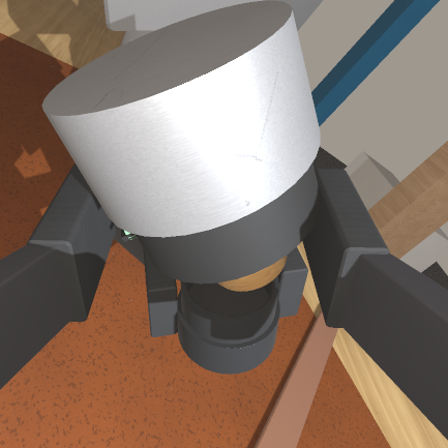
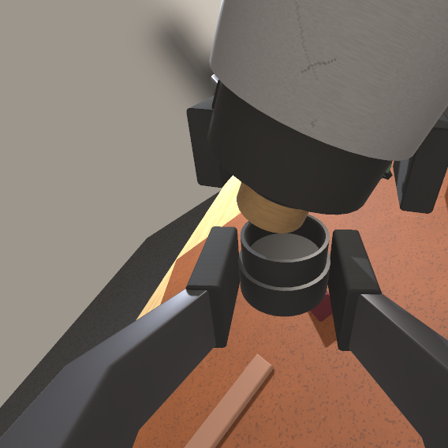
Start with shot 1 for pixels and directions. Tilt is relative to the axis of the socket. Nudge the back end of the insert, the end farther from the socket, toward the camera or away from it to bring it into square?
Away from it
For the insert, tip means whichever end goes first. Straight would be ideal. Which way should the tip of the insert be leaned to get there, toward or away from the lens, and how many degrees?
Toward the lens, 3°
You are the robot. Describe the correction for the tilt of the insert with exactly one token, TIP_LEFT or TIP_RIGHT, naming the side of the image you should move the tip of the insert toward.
TIP_LEFT
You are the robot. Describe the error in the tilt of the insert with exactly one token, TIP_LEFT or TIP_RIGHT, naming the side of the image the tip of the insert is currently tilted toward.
TIP_RIGHT
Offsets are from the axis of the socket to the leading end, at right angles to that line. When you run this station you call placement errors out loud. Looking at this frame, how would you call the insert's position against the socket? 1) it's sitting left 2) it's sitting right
2
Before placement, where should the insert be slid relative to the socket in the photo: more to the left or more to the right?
It should be slid more to the left.
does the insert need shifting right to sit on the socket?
no
